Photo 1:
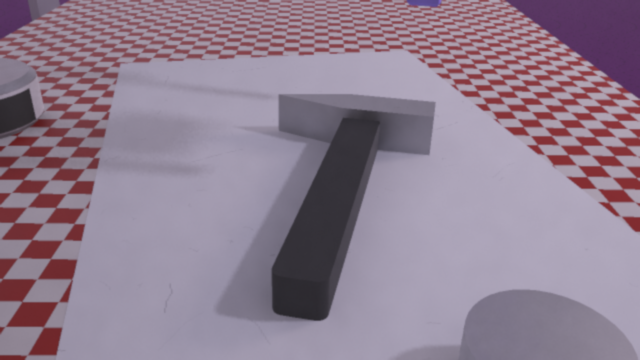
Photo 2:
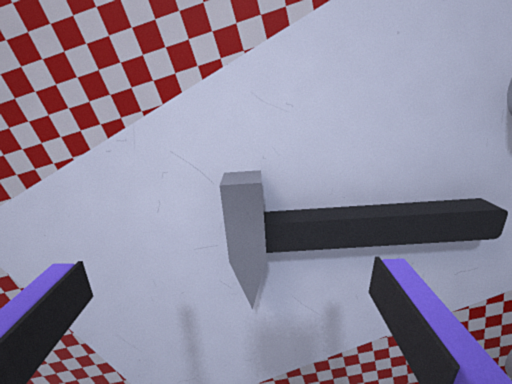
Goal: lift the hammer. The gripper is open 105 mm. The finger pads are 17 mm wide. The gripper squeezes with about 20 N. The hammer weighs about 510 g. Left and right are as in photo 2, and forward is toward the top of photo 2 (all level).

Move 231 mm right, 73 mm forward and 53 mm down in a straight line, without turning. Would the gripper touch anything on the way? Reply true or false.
false
